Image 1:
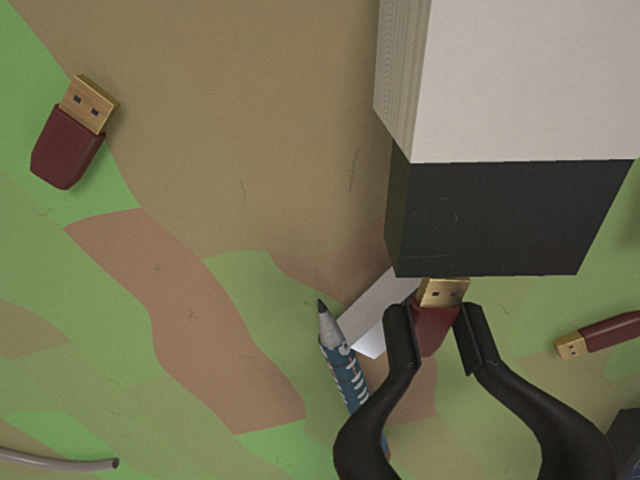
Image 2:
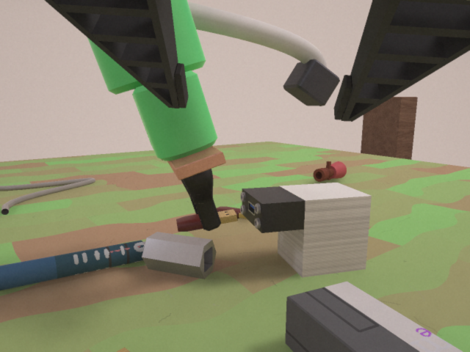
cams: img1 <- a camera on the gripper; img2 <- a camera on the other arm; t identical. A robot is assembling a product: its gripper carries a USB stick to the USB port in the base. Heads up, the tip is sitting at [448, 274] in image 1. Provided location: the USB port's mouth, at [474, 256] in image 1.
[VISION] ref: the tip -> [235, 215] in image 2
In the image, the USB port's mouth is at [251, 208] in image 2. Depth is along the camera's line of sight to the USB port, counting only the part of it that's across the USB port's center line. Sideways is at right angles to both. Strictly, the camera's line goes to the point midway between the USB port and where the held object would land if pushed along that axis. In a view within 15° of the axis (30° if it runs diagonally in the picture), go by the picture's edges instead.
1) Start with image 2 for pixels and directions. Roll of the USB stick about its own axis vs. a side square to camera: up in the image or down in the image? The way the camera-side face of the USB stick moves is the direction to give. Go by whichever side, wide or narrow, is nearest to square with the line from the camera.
down
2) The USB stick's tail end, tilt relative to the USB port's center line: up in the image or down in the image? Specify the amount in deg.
down, 6°
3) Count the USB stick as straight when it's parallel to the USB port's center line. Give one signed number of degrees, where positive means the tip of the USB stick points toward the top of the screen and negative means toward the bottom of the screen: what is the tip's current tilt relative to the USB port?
6
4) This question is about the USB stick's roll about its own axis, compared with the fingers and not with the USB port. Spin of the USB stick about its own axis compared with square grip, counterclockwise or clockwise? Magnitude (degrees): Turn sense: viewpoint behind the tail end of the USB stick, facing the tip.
0°
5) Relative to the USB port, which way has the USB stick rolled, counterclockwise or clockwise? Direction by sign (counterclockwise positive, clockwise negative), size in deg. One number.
-1
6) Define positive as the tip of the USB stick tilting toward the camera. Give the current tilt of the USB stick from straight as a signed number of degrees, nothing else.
7
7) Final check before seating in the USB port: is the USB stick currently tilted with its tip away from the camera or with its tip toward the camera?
It is tilted with its tip 7° toward the camera.
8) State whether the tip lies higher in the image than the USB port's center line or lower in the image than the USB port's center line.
lower
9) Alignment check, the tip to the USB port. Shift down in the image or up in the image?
up
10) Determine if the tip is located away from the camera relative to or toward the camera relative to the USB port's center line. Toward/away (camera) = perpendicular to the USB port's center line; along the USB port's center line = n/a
away
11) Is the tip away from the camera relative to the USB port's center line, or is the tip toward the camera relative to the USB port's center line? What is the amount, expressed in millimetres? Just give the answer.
away, 4.4 mm
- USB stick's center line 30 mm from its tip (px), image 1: [420, 336]
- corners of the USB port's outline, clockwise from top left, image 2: [248, 202], [254, 207], [254, 214], [248, 209]
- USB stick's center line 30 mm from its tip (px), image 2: [189, 223]
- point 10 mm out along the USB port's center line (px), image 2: [236, 209]
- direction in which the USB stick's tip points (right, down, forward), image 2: [0.97, -0.16, 0.16]
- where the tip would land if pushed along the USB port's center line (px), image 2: [249, 213]
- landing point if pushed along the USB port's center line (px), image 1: [455, 245]
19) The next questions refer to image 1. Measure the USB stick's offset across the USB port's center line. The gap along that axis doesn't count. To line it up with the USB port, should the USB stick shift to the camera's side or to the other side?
the camera's side
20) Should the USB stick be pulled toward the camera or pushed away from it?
pulled
